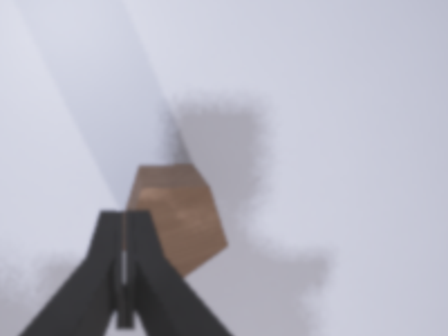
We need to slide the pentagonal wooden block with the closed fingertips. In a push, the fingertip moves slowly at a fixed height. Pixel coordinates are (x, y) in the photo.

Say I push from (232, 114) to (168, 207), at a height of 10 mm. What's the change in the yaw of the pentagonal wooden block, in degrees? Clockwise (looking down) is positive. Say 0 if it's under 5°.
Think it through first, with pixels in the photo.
In the photo, it goes mostly down.
The center of mass is at (170, 215). Projected to the push's height, it's at (168, 207).
The push's line passes through the center of mass.
Pushing down, through the center of mass, slides it with almost no turn.
Answer: 0
